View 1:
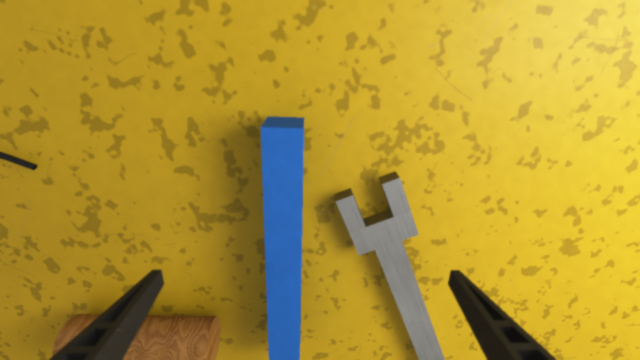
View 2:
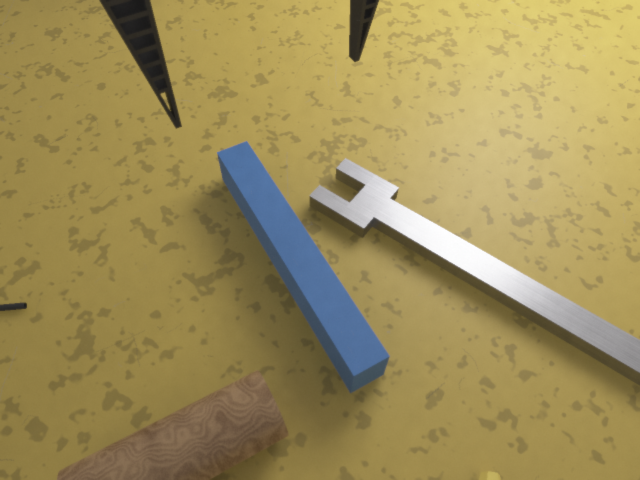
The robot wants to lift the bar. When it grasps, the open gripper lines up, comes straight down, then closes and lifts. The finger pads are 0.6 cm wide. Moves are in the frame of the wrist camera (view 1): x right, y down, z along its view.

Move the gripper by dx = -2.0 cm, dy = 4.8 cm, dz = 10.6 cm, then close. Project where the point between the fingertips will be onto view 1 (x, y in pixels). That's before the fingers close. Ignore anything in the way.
(284, 299)

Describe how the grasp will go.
It's held firmly, and lifts cleanly.
